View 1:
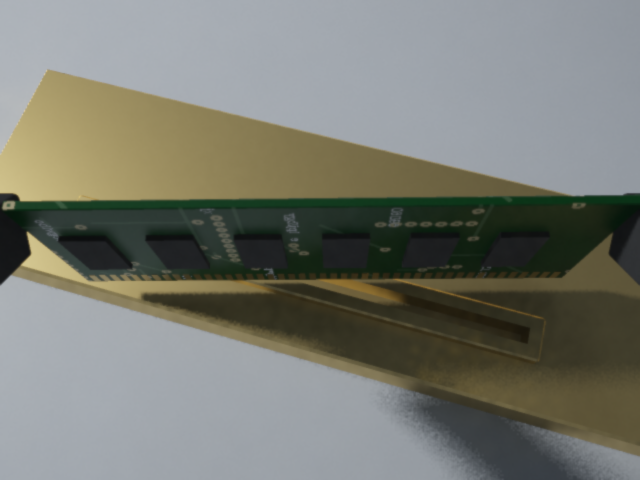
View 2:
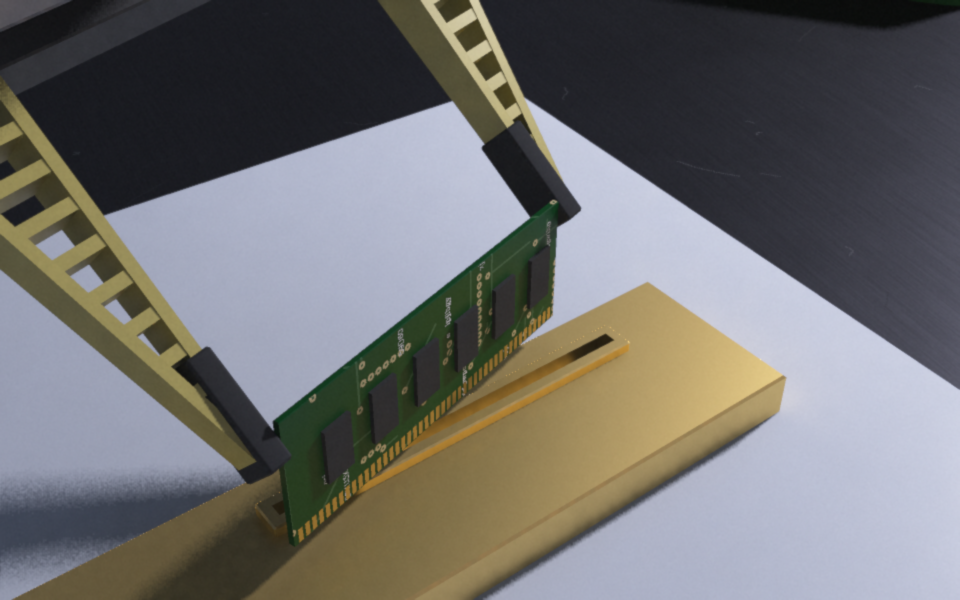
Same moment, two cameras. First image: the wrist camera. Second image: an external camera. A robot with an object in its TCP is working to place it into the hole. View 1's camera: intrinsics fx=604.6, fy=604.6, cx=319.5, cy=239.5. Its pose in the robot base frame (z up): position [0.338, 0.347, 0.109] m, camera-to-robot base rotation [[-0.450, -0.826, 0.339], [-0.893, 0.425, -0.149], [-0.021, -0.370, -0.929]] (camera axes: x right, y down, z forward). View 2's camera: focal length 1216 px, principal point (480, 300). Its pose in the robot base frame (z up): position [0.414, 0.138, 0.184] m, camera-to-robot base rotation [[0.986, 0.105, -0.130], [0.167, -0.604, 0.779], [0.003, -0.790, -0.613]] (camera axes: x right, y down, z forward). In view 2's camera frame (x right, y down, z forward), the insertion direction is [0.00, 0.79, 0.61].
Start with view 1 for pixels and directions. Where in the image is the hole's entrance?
(295, 272)
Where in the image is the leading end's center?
(323, 276)
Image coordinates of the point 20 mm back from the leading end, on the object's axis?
(320, 237)
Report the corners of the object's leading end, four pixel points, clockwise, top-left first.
(101, 273), (548, 270), (549, 278), (100, 281)
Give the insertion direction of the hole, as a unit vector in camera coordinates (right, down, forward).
[0.02, 0.37, 0.93]
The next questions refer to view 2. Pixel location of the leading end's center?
(435, 418)
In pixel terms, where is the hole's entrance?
(456, 416)
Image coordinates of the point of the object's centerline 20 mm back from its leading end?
(433, 349)
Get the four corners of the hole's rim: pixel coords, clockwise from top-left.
(274, 504), (603, 334), (612, 341), (282, 513)
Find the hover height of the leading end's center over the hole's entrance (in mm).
2.8
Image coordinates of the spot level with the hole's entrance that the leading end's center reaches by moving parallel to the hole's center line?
(435, 427)
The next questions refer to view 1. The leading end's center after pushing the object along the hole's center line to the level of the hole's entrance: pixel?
(323, 280)
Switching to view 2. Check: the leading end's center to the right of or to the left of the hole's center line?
Left
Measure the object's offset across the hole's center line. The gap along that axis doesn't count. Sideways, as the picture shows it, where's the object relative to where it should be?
Too far left
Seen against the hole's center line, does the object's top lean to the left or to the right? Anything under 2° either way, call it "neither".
neither
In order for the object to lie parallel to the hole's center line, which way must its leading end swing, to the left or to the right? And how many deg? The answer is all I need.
0.1° right
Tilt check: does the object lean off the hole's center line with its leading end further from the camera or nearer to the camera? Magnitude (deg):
0.1° nearer
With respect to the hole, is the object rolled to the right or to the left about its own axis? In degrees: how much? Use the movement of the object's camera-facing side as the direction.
16.2° right
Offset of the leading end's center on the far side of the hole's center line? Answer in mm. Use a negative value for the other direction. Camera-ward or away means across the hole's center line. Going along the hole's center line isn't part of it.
-3.4
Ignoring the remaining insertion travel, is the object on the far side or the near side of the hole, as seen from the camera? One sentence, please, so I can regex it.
It is on the near side.
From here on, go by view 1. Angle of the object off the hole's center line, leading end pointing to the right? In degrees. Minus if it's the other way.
0.1
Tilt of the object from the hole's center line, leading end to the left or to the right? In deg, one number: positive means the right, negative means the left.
0.1
